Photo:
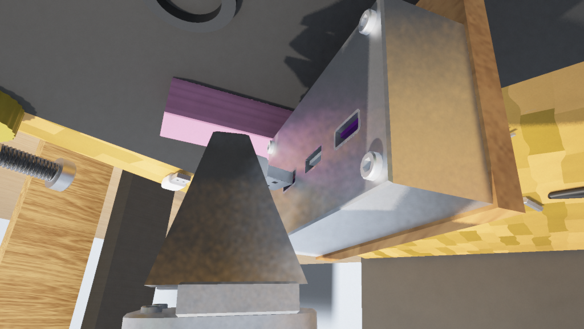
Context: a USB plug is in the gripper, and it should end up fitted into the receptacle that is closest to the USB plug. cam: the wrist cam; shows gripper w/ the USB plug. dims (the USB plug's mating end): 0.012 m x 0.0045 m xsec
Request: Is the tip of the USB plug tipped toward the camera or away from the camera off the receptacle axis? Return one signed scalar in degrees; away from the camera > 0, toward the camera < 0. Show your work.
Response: If it were straight, the USB plug would be seen about 73° from end-on
It's seen about 58° from end-on
Its back end leans 73 - 58 = 15° toward the camera, so its tip points away from the camera
So: 15

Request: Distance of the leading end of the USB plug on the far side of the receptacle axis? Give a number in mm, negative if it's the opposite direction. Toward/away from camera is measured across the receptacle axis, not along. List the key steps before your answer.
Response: Tip at [283, 181], receptacle at [289, 181]
Gap along the axis ≈ 1.7 mm
Pushed straight in, it lands at [288, 182]
Its miss has a component of 0.8 px away from the camera
Scale that way ≈ 0.8 px/mm
Offset = 0.8 / 0.8 = 1.0 mm
So: 1.0

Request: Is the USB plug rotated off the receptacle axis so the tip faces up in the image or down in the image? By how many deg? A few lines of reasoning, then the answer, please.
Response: Tip at [283, 181]
10 mm back along its center line: [261, 175]
If it were straight, that would be at [258, 177]
The difference has a component of 2.3 px up in the image
At about 2.75 px/mm, that's 2.3 / 2.75 = 0.8 mm
Its back end leans asin(0.8 / 10) = 5° that way, so its tip points down in the image
So: Down, 5°

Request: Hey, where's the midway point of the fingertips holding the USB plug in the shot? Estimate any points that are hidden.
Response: [226, 147]

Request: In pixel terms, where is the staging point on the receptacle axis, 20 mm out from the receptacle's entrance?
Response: [237, 171]
